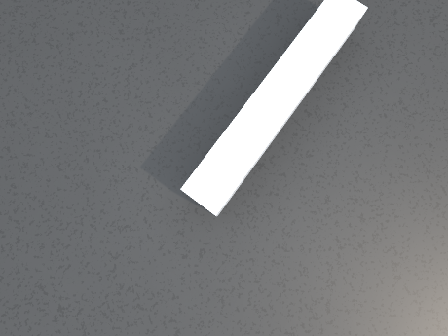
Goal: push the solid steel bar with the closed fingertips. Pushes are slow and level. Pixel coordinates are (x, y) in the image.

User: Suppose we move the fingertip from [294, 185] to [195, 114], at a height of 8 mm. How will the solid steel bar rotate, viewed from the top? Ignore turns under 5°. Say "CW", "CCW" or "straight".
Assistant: CW
